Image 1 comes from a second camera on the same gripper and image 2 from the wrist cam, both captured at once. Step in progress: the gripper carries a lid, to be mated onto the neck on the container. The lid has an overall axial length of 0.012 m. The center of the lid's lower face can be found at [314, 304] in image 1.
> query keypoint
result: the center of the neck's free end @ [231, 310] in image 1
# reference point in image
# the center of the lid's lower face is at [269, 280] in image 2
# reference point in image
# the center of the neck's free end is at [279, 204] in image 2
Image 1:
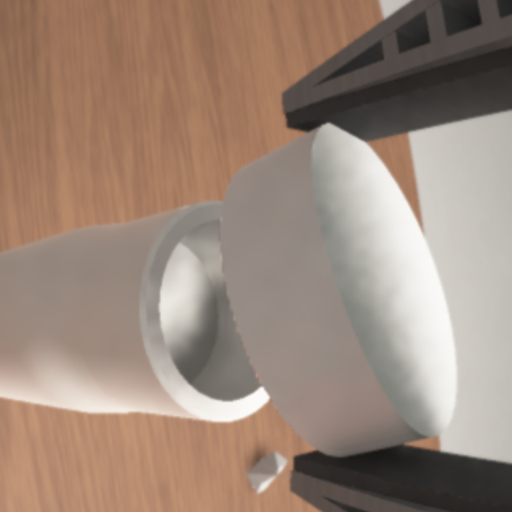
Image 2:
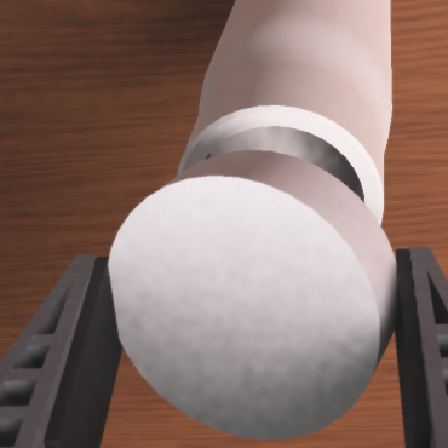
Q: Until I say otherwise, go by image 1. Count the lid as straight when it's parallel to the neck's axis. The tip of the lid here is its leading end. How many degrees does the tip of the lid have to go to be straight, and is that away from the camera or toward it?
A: 11°, away from the camera
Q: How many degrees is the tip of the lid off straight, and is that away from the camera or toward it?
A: 11°, toward the camera
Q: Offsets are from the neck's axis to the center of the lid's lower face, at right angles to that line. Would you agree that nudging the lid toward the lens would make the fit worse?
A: Yes
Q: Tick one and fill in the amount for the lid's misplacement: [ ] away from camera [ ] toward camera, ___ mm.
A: Toward camera, 2.4 mm
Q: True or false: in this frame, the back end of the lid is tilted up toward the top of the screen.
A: True
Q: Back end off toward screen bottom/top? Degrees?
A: Toward screen top, 14°
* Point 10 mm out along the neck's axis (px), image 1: [280, 306]
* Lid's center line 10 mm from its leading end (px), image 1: [381, 279]
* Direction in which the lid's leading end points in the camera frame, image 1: [-0.70, 0.31, 0.64]
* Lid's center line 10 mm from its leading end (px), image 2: [244, 309]
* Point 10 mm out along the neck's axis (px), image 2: [272, 238]
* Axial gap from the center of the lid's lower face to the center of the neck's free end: 17.9 mm
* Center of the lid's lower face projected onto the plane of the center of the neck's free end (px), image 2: [280, 217]
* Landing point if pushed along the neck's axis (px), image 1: [219, 311]
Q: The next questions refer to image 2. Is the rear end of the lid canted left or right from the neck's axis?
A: Left
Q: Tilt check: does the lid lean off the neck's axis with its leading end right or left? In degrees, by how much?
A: 16° right
